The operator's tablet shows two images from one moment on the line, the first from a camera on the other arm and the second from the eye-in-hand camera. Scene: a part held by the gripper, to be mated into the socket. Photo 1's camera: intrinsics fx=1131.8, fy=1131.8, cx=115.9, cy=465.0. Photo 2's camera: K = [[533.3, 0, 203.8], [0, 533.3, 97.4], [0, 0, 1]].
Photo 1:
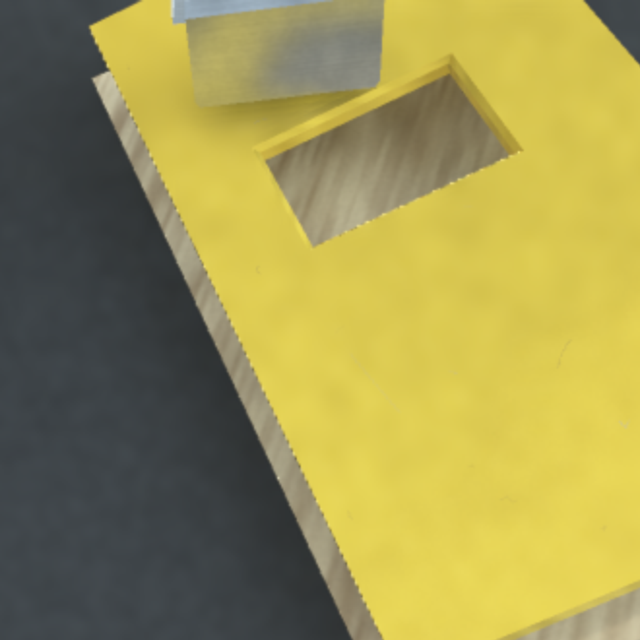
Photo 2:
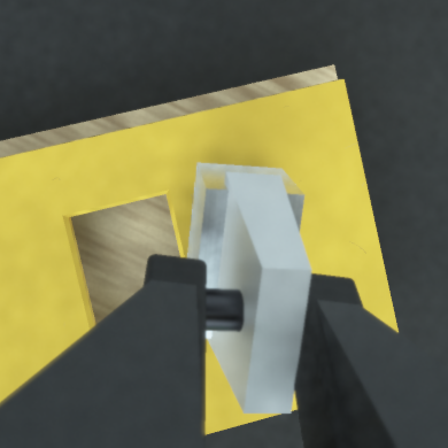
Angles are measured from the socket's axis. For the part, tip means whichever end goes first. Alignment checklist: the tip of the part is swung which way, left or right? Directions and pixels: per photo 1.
left
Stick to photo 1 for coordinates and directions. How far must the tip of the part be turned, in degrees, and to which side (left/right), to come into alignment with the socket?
8 degrees, right
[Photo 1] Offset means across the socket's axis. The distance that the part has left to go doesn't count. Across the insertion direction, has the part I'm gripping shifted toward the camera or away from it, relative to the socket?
It has shifted away from the camera.
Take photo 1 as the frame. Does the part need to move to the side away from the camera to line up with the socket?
No
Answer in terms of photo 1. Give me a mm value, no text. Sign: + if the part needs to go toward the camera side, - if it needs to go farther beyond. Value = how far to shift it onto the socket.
17
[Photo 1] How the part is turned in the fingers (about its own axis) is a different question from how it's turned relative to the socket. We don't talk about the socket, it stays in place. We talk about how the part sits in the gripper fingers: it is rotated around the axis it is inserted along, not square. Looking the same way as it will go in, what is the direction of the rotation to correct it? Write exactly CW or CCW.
CW
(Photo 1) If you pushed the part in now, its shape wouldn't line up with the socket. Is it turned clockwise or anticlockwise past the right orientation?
It's turned clockwise past it.
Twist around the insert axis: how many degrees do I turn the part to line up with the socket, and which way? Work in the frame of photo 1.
18°, counterclockwise
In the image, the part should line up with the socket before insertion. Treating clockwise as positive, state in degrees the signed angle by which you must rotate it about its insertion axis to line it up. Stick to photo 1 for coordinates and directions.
-18°
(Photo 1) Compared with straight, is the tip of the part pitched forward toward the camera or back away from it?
The tip is pitched forward toward the camera.
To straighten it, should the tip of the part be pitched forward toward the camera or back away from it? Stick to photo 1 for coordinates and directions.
The tip should be pitched back away from the camera.
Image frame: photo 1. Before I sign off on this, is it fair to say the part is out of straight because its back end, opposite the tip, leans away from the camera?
Yes
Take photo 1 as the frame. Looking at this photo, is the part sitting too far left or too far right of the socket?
It's sitting too far left.
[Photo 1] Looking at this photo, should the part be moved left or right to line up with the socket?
It should be moved right.
